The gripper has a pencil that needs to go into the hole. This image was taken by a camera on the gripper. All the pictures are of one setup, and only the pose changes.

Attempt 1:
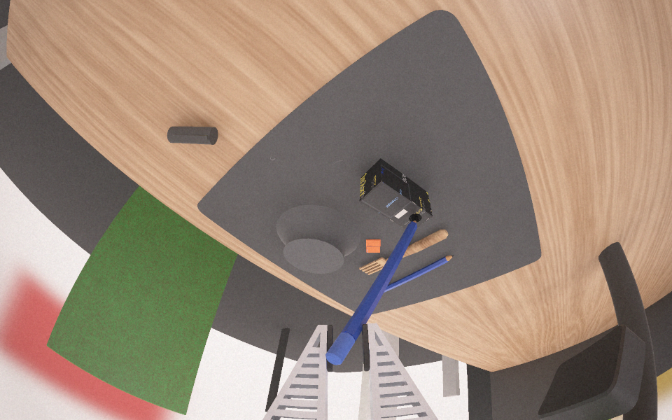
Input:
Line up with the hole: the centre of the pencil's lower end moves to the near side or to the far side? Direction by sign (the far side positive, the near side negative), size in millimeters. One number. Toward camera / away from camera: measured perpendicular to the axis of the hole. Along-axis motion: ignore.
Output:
-3
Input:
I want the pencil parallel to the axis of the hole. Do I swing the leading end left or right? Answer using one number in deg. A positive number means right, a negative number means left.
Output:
-15
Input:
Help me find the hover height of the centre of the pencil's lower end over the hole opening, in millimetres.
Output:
0 mm

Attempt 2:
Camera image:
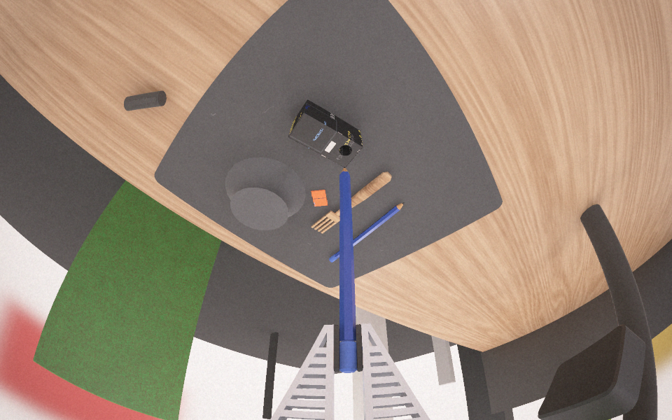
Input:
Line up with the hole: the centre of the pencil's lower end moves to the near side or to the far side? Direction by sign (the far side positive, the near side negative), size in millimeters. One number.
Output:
0
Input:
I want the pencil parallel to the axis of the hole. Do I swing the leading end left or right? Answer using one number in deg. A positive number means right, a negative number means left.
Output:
-1
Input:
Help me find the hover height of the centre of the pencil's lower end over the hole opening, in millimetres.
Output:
25 mm

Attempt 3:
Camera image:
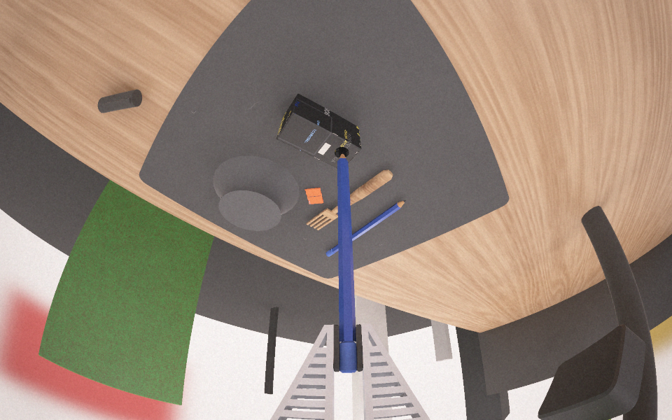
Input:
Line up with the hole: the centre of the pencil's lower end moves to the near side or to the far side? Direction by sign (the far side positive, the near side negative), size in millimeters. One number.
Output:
1
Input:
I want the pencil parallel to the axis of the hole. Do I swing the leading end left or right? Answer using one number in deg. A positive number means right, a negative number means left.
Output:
0
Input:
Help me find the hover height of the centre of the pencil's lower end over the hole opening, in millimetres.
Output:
2 mm
